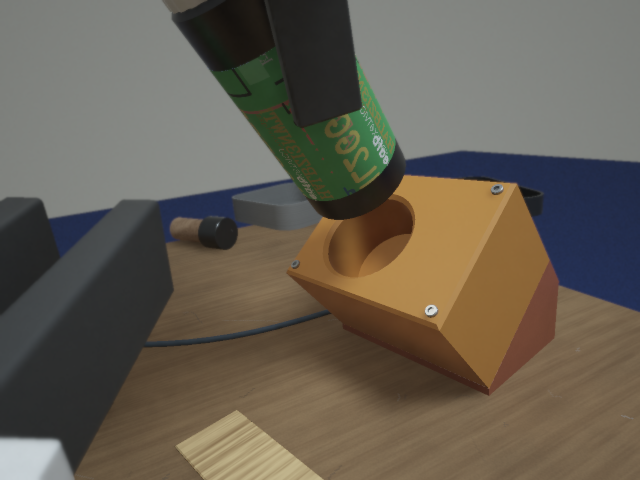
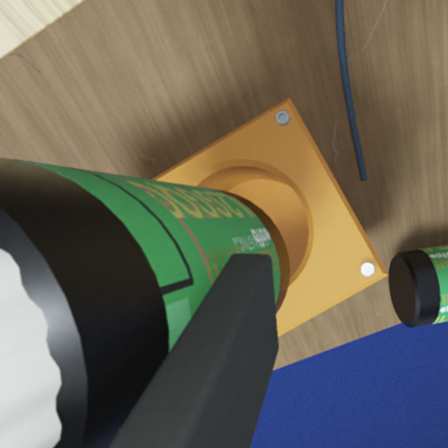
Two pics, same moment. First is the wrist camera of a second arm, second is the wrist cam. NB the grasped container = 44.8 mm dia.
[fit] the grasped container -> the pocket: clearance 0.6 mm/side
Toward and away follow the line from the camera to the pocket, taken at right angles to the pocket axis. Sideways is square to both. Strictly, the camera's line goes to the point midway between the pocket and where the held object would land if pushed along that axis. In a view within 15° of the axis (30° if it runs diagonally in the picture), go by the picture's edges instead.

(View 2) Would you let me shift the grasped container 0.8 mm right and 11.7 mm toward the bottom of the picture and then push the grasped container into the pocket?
No. That move goes the wrong way. Swing the grasped container's rear end 3 degrees right and 4 degrees toward the top of the picture, pivoting on its leading end. Shift the grasped container 0.8 mm right and 11.7 mm toward the top of the picture. Then push it straight in.
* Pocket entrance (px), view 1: (366, 234)
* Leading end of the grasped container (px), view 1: (358, 182)
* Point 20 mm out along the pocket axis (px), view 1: (345, 208)
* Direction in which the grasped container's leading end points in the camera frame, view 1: [0.47, 0.59, 0.66]
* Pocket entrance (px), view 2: (242, 231)
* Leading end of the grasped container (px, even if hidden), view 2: (216, 267)
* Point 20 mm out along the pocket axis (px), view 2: (225, 228)
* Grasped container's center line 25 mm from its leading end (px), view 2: (178, 278)
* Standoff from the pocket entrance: 27.2 mm
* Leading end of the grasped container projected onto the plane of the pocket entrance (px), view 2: (240, 265)
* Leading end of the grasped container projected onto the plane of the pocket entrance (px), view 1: (386, 219)
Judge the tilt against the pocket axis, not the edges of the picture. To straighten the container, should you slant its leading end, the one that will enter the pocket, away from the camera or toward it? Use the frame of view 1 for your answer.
toward
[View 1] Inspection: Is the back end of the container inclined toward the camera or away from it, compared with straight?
The back end is inclined 3° toward the camera.
